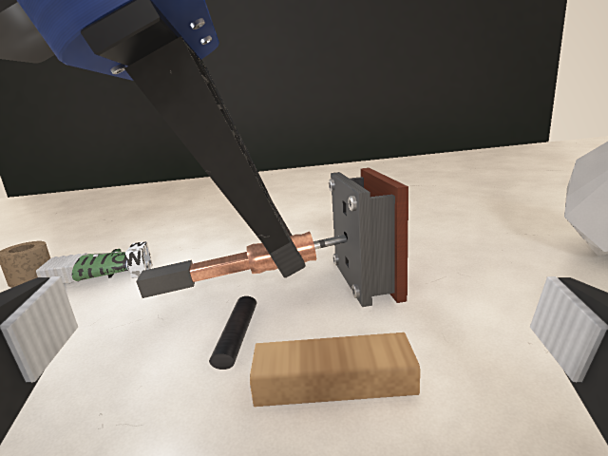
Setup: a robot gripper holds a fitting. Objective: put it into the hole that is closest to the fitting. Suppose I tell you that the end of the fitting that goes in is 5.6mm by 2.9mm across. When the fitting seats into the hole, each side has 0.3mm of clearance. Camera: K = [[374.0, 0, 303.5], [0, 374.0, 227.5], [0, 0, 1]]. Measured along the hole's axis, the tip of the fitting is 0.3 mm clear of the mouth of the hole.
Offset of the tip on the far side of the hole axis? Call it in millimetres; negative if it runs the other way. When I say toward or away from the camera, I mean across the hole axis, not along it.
-0.2

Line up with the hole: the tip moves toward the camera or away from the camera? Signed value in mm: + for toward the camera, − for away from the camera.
-0.2

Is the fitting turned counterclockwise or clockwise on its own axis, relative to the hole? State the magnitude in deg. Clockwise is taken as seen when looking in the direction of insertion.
Hard to tell from this view: somewhere between 33° clockwise and 8° counterclockwise. I'd look again from closer, or from another side.

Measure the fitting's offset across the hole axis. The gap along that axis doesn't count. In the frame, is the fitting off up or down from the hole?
down

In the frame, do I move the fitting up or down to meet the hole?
up

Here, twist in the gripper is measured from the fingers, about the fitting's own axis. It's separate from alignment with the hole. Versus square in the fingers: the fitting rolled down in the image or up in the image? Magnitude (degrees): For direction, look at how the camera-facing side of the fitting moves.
Hard to tell from this view: probably between 24° up and 16° down. A closer look or another angle would help.

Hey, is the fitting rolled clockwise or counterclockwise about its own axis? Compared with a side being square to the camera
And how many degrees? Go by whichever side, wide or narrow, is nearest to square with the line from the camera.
Can't tell exactly from this view: somewhere between 35° clockwise and 6° counterclockwise. I'd look again from closer, or from another side.

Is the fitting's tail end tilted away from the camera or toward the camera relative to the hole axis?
Away
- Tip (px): (345, 238)
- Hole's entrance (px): (345, 235)
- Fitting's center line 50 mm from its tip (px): (244, 261)
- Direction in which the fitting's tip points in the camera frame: [0.97, -0.21, 0.10]
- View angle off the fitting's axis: 79°
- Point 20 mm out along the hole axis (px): (305, 241)
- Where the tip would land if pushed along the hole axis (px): (346, 238)
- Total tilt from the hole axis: 5°
